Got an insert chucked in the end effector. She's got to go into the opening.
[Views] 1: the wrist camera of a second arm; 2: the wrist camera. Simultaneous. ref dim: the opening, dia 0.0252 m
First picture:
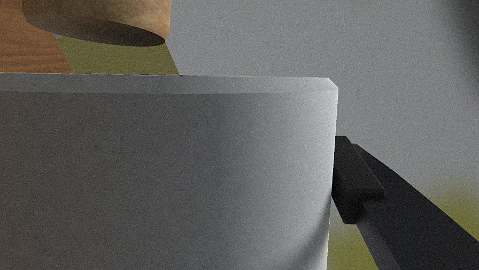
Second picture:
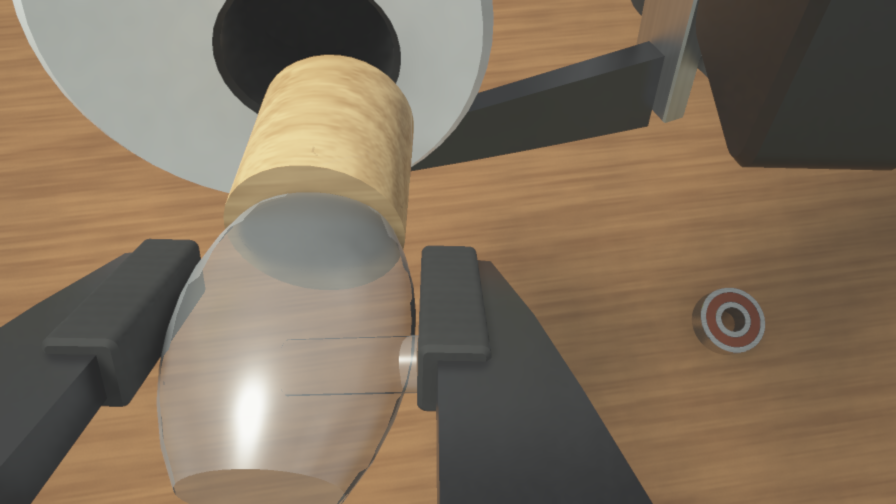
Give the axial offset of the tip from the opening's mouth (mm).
6.7

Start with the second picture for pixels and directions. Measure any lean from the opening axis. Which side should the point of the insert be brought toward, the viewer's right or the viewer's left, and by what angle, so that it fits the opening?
The viewer's left, 6.9°

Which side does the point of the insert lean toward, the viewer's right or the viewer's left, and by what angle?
The viewer's right, 6.9°

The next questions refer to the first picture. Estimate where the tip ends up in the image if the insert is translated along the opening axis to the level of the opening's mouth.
[103, 74]

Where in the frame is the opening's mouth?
[145, 74]

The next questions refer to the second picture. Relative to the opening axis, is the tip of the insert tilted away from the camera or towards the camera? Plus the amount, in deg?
2.4° away

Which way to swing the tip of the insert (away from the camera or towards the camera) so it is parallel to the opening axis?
Towards

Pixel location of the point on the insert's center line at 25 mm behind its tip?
[314, 241]

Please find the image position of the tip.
[340, 118]

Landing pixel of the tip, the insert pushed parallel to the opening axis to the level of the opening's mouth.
[340, 90]

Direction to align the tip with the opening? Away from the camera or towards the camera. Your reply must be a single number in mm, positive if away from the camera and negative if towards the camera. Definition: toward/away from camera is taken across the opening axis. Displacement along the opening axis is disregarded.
-5.1

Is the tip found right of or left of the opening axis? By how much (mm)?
4.9 mm right

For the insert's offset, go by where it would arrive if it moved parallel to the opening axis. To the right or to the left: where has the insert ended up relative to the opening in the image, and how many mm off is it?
To the right, 4.9 mm

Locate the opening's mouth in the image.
[309, 59]

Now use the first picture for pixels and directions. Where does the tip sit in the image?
[100, 33]

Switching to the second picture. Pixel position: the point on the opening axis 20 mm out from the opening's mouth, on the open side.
[302, 151]

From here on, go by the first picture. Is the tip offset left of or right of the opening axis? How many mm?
6.9 mm left

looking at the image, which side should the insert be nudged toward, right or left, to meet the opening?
right

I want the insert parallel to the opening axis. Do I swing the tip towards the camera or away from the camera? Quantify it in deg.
4.6° away
